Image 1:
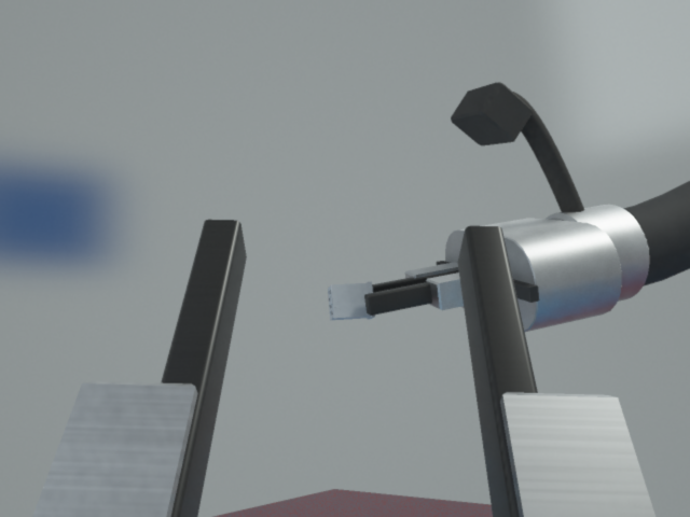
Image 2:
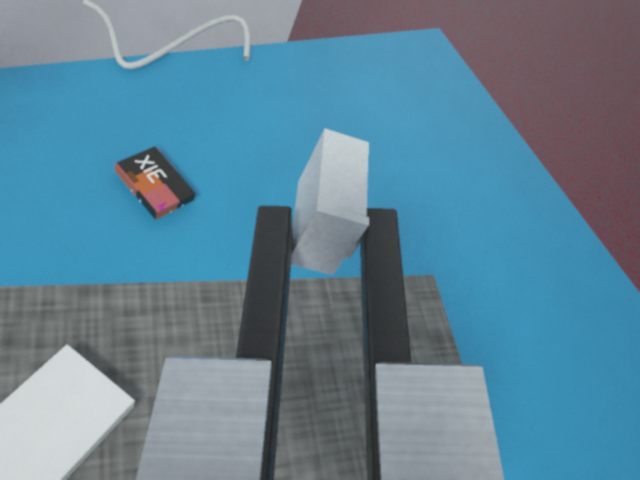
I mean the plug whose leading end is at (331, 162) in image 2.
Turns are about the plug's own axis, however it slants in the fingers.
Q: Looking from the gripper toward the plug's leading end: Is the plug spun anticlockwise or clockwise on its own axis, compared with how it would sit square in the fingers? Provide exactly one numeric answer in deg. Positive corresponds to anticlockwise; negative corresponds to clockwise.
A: -19.2
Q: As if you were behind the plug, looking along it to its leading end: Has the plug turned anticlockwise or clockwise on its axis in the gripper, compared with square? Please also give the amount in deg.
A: clockwise, 19.2°
